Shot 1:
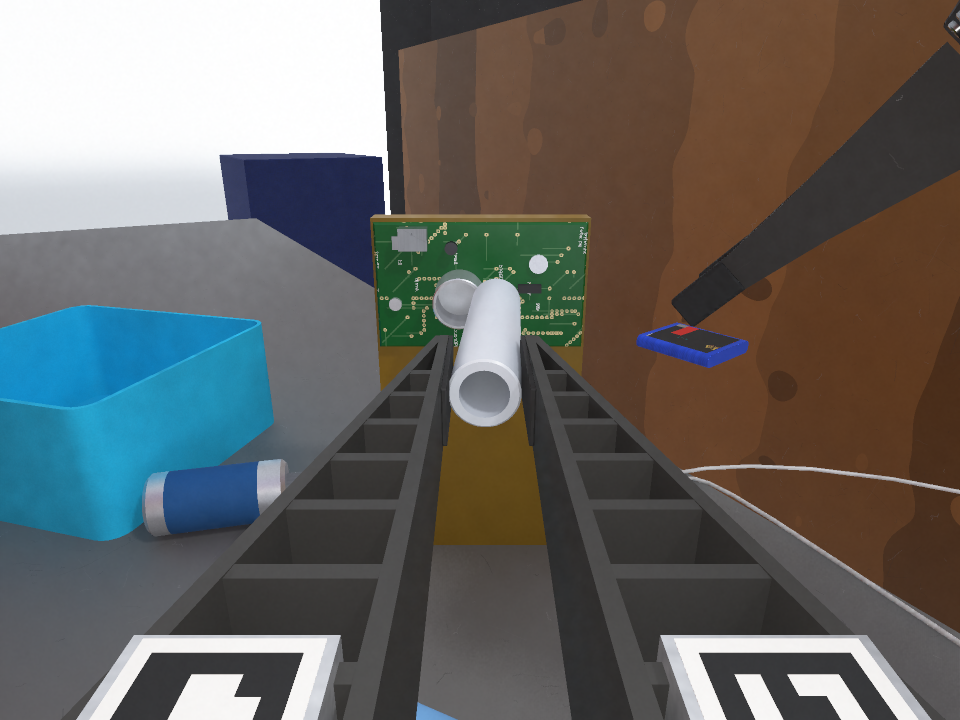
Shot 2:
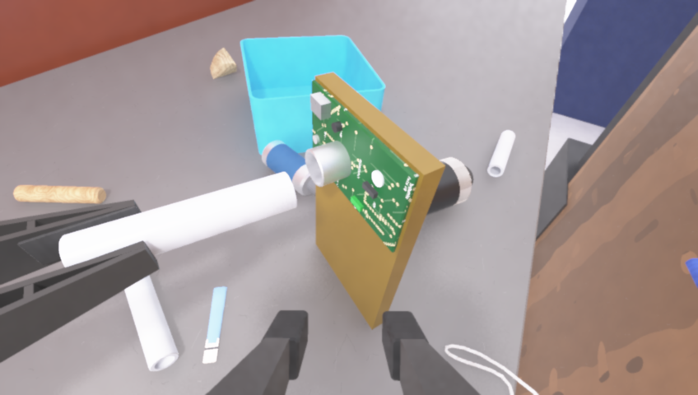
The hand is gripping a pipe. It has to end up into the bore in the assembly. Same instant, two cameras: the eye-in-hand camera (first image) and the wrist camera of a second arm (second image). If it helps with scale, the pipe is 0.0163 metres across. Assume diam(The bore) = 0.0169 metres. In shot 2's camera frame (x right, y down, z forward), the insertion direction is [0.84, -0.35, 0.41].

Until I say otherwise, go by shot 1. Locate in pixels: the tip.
[496, 302]

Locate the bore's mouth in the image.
[458, 304]

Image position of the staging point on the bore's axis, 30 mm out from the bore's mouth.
[455, 329]

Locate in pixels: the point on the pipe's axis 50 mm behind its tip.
[489, 351]

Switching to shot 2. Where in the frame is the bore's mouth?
[313, 168]

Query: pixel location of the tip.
[289, 189]

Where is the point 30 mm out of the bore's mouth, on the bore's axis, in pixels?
[255, 188]

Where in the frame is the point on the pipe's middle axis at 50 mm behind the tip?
[163, 229]

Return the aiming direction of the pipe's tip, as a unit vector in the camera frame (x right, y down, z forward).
[0.87, -0.31, 0.38]

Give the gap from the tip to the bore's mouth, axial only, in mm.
19 mm

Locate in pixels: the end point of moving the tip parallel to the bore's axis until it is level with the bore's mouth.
[327, 176]

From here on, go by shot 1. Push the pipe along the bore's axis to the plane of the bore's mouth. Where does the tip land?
[494, 288]

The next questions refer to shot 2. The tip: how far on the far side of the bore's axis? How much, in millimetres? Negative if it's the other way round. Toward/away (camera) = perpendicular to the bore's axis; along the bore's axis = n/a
-14

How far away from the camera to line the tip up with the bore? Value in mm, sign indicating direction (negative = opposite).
14

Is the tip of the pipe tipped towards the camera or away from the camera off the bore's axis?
Towards
